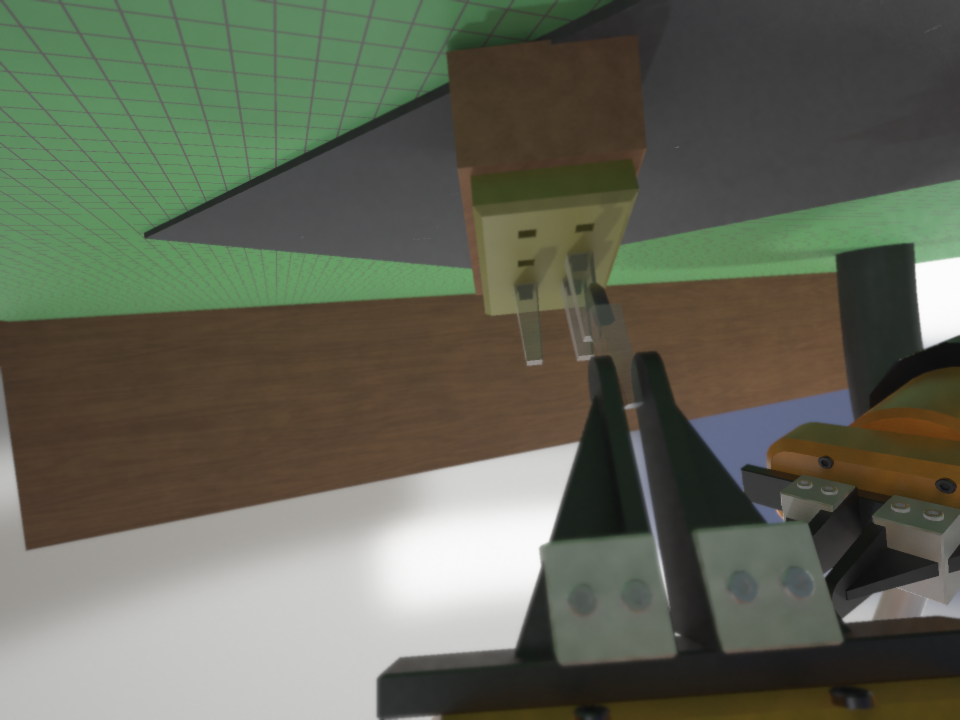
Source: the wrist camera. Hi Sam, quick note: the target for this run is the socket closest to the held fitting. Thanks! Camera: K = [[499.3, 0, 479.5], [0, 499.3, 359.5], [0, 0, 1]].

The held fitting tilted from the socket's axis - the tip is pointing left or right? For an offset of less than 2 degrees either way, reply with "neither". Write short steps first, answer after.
Tip at (592, 284)
20 mm back along its center line: (620, 367)
If it were straight, that would be at (608, 369)
The difference has a component of 12.5 px right
At about 5.05 px/mm, that's 12.5 / 5.05 = 2.5 mm
Its back end leans asin(2.5 / 20) = 7° that way, so its tip points left
Answer: left

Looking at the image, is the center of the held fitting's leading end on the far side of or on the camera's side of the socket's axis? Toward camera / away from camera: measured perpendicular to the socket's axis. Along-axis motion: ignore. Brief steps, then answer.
Tip at (592, 284), socket at (584, 228)
Gap along the axis ≈ 12.7 mm
Pushed straight in, it lands at (583, 236)
Its miss has a component of 7.4 px away from the camera
Scale that way ≈ 2.54 px/mm
Offset = 7.4 / 2.54 = 2.9 mm
Answer: far side
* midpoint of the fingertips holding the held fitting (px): (620, 357)
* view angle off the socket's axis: 55 degrees
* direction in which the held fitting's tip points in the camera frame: [-0.20, -0.91, 0.37]
